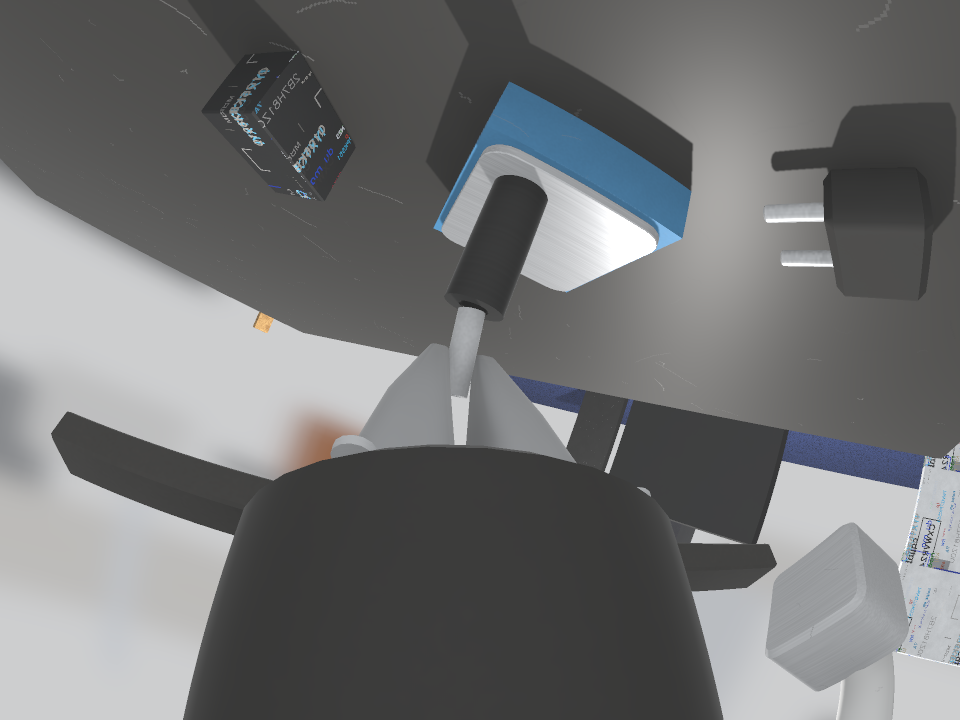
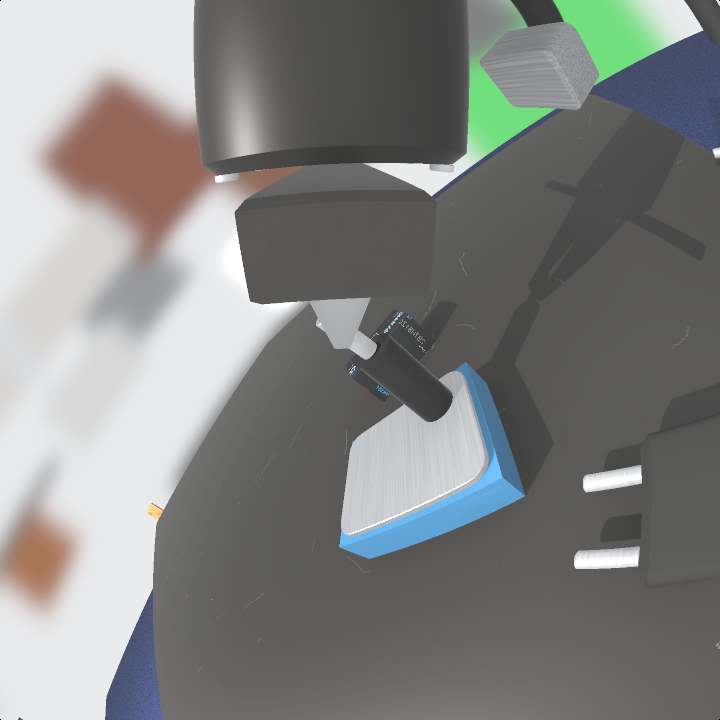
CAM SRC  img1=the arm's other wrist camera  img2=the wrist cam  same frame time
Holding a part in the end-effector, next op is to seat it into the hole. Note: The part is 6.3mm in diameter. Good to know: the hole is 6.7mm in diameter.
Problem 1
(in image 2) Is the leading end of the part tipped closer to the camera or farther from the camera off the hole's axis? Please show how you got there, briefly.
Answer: Leading end at [369, 351]
10 mm back along its center line: [346, 334]
If it were straight, that would be at [346, 331]
The difference has a component of 1.2 px closer to the camera
At about 0.81 px/mm, that's 1.2 / 0.81 = 1.5 mm
Its rear end leans asin(1.5 / 10) = 9° that way, so its leading end points farther from the camera
So: Farther
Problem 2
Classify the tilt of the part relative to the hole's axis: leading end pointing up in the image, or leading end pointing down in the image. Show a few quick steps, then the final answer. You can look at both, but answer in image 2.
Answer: Leading end at [369, 351]
10 mm back along its center line: [346, 334]
If it were straight, that would be at [346, 331]
The difference has a component of 2.0 px down in the image
At about 3.23 px/mm, that's 2.0 / 3.23 = 0.6 mm
Its rear end leans asin(0.6 / 10) = 3° that way, so its leading end points up in the image
So: Up
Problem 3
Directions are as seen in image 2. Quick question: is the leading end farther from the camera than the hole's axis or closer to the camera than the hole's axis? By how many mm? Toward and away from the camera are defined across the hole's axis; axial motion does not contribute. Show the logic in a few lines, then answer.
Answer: Image 2: leading end at [369, 351], hole at [373, 350]
Image 1: leading end at [471, 311], hole at [473, 307]
Let g be the gap along the axis, d the offset away from image 2's camera, and s the offset downward in image 2
s ≈ 0.8 mm
In image 2 it looks 0.7 mm out along the axis: 0.94 g + 0.34 d = 0.7
In image 1 it looks -0.1 mm across the axis (right is positive): -0.96 d + 0.27 s = -0.1
Solving: g = 0.6 mm, d = 0.3 mm
So: 0.3 mm farther
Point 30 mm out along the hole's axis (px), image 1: [424, 432]
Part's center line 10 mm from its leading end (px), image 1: [462, 353]
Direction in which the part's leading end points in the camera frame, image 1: [0.21, -0.97, 0.14]
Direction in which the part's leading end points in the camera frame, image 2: [0.73, 0.51, 0.46]
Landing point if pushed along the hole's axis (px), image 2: [371, 352]
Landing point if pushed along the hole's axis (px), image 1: [472, 308]
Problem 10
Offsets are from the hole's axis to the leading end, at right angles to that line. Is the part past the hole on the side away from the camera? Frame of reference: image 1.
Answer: Yes
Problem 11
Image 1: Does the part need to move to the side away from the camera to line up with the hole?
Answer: No
